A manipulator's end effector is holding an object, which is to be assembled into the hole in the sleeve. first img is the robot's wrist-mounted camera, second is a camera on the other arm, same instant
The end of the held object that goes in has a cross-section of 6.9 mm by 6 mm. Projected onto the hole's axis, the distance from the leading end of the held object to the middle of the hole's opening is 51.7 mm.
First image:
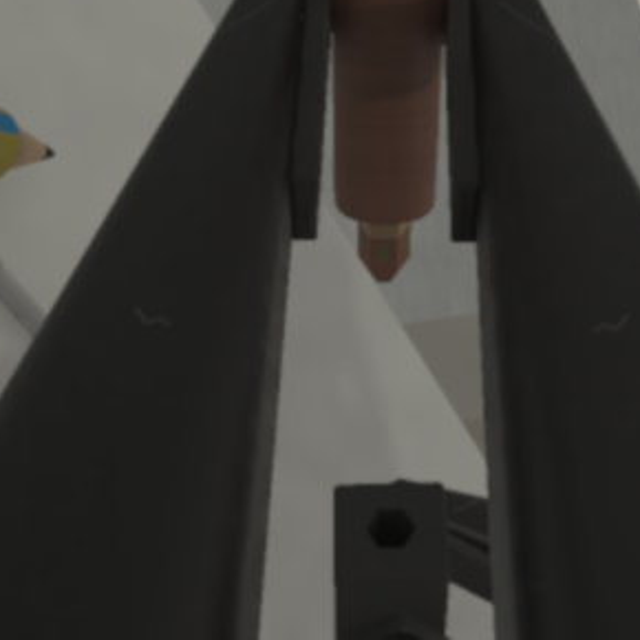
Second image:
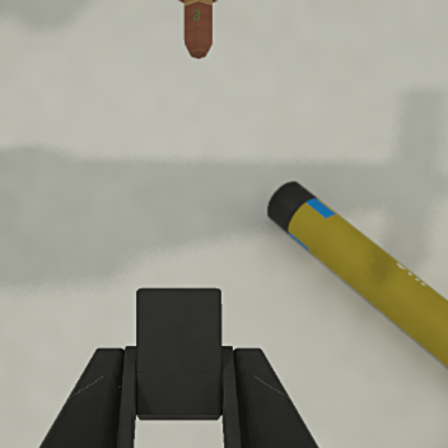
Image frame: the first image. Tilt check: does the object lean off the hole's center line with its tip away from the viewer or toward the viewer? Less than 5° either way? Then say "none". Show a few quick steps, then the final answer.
If it were straight, the object would be seen about 42° from end-on
It's seen about 42° from end-on
Its tail end leans 42 - 42 = 0°
=> none
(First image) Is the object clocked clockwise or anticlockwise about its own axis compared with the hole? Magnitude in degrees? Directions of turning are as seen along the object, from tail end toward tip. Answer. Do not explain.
3° clockwise
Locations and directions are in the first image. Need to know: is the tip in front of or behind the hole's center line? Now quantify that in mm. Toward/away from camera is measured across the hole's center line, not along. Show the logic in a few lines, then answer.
The first image: tip at (383, 273), hole at (390, 527)
The second image: tip at (198, 54), hole at (179, 297)
Let g be the gap along the axis, d the offset away from the first image's camera, and s the offset to the right in the first image
s ≈ -1.8 mm
In the first image it looks 31.4 mm out along the axis: 0.54 g + 0.84 d + 0.01 s = 31.4
In the second image it looks 50.2 mm out along the axis: 0.98 g + 0.01 d + 0.21 s = 50.2
Solving: g = 51.6 mm, d = 4.3 mm
=> 4.3 mm behind
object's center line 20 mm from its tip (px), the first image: (385, 162)
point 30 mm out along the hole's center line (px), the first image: (393, 403)
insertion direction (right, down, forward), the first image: [-0.03, 0.79, 0.61]
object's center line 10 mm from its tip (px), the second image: (198, 9)
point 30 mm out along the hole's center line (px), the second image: (179, 152)
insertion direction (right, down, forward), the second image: [0.00, 0.99, -0.11]
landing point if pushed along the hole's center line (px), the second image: (199, 299)
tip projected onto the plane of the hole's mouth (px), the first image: (379, 504)
